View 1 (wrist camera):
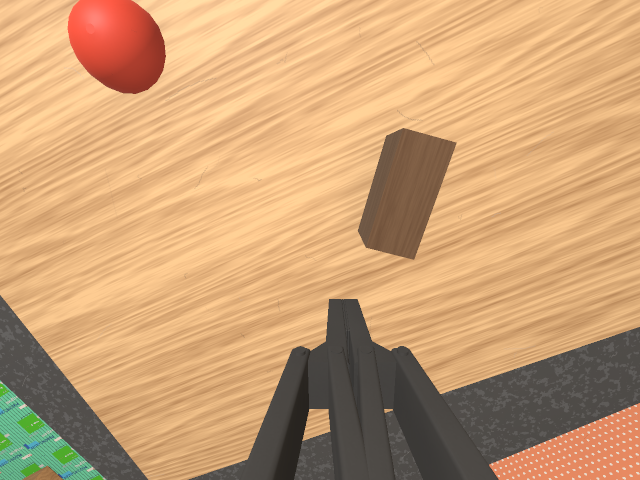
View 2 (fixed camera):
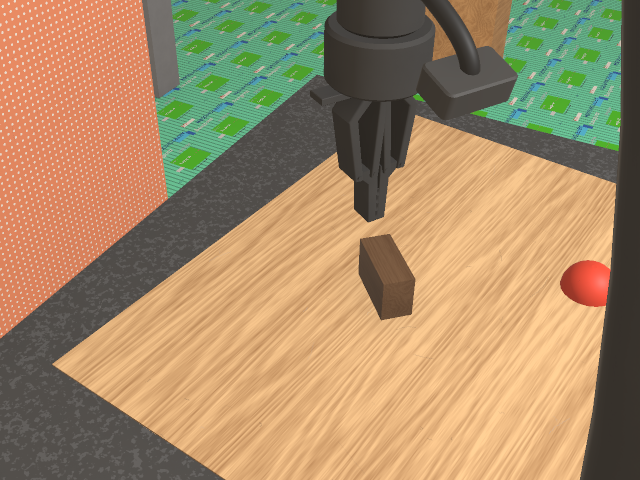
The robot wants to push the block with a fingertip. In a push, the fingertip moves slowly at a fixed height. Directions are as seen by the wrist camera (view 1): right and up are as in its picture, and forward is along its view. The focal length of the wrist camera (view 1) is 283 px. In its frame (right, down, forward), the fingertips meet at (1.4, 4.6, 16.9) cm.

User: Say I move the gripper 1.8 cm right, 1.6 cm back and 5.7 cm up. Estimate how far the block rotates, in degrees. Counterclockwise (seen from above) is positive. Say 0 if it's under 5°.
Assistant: -6

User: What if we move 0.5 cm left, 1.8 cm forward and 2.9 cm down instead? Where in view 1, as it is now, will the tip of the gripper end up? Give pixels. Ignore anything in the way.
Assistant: (334, 353)

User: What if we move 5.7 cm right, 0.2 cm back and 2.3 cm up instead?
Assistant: (440, 278)

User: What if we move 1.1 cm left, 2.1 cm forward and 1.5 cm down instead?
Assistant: (324, 330)

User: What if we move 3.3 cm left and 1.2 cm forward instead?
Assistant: (289, 311)

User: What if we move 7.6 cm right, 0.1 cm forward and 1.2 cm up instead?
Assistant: (469, 296)

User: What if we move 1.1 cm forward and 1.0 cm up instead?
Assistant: (341, 296)
